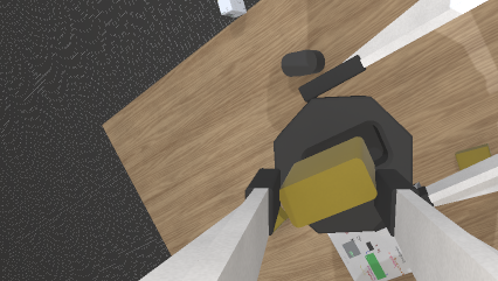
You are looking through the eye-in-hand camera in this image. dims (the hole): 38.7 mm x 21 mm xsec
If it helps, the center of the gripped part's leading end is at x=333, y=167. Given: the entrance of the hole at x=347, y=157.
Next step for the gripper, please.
Tilt the gripped part's tail end 7.0 deg right and 6.9 deg up in the image, pivoting on its leading end. Shift the gripped part 7.5 mm right and 2.0 mm up in the image. Then guide it straight in.

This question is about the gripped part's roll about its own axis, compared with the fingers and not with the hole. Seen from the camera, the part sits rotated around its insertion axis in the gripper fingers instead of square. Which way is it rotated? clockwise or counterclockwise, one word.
counterclockwise

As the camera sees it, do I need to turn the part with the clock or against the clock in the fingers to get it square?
with
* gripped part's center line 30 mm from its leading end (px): x=327, y=190
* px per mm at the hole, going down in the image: 2.0
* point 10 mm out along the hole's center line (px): x=348, y=161
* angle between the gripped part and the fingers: 9.8 deg
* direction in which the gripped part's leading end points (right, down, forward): [0.12, -0.31, 0.94]
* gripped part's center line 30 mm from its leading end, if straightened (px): x=337, y=181
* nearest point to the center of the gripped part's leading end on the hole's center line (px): x=349, y=162
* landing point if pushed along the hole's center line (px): x=331, y=161
